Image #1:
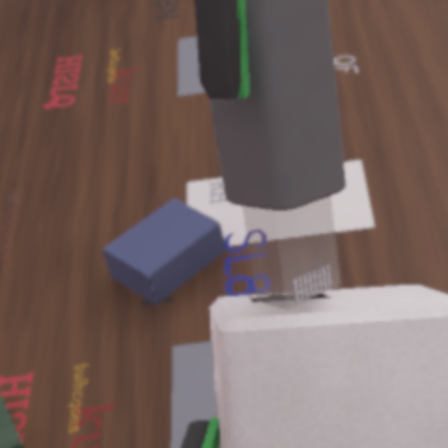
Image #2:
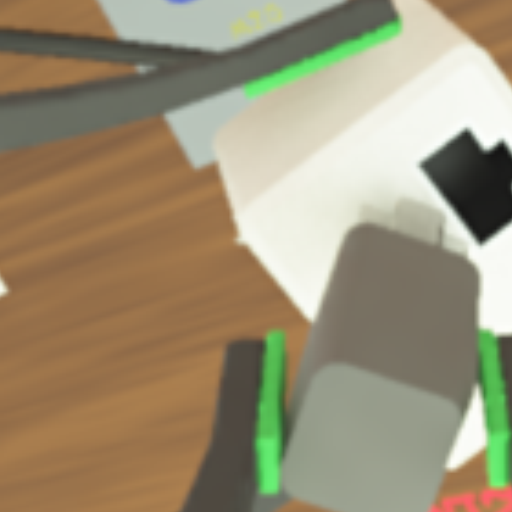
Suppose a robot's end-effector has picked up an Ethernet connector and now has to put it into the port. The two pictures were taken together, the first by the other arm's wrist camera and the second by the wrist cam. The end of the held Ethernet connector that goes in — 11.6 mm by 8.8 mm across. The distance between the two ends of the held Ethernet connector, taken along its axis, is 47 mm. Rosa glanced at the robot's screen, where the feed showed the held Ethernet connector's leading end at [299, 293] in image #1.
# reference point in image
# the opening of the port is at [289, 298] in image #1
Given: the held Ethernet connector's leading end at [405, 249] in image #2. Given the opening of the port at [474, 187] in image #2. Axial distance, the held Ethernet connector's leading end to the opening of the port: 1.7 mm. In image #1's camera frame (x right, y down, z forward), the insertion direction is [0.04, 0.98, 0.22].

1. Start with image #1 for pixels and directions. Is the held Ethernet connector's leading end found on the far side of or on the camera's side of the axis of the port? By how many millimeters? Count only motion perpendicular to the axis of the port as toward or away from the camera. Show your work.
Image #1: tip at [299, 293], port at [289, 298]
Image #2: tip at [405, 249], port at [474, 187]
Let g be the gap along the axis, d the offset away from image #1's camera, and s the offset to the right in image #1
s ≈ 1.6 mm
In image #1 it looks 0.6 mm out along the axis: 0.99 g + 0.11 d = 0.6
In image #2 it looks -9.5 mm across the axis (right is positive): 0.98 d - 0.18 s = -9.5
Solving: g = 1.7 mm, d = -9.4 mm
Answer: Camera's side, 9.4 mm
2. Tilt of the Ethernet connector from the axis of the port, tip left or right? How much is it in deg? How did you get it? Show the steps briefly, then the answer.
Tip at [299, 293]
30 mm back along its center line: [272, 88]
If it were straight, that would be at [288, 87]
The difference has a component of 15.8 px left
At about 7.07 px/mm, that's 15.8 / 7.07 = 2.2 mm
Its back end leans asin(2.2 / 30) = 4° that way, so its tip points right
Answer: Right, 4°
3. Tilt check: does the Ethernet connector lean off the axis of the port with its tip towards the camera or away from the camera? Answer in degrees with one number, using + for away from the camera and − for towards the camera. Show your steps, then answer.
If it were straight, the Ethernet connector would be seen about 84° from end-on
It's seen about 71° from end-on
Its back end leans 84 - 71 = 13° towards the camera, so its tip points away from the camera
Answer: 13
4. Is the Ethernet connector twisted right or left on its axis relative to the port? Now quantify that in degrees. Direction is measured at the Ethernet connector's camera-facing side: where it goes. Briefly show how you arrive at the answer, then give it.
Across its tip, its midline runs from [271, 306] to [325, 282]
Matched to the port, that would run from [261, 300] to [336, 287]
So it's rolled about 35° right
Answer: Right, 35°
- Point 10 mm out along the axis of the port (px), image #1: [285, 235]
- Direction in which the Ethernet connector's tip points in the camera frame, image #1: [0.10, 0.89, 0.44]
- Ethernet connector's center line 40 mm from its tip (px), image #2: [376, 413]
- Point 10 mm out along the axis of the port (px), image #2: [495, 213]
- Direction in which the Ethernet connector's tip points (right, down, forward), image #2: [0.05, -0.36, 0.93]
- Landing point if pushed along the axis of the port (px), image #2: [402, 244]
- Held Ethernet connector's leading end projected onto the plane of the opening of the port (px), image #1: [299, 304]
